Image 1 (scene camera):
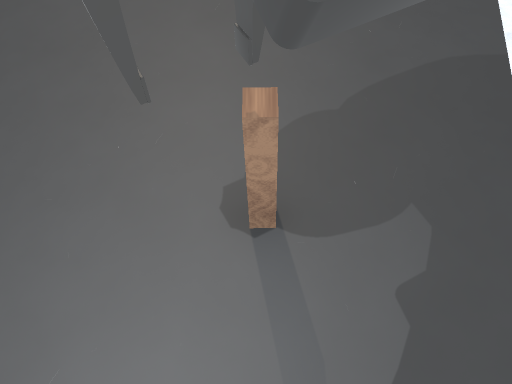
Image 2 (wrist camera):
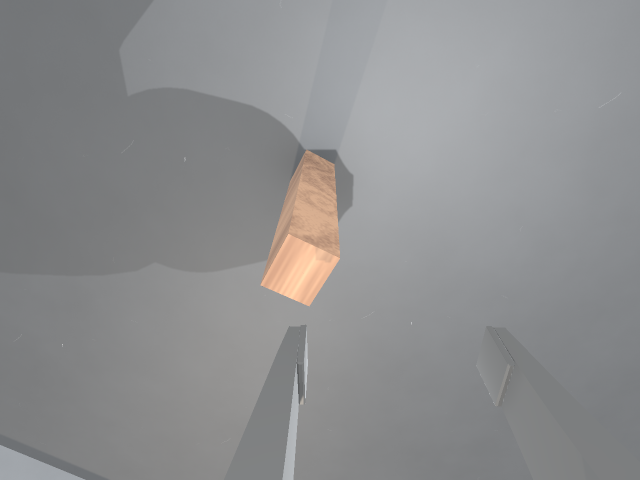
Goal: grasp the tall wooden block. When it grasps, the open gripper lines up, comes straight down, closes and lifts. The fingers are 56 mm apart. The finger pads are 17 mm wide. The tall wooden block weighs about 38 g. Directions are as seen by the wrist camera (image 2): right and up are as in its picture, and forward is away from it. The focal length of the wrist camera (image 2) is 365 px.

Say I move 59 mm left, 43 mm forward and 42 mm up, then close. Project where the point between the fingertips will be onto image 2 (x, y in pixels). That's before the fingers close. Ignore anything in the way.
[240, 222]

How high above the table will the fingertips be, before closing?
92 mm

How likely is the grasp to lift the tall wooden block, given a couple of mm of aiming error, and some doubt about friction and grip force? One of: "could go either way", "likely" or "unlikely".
unlikely
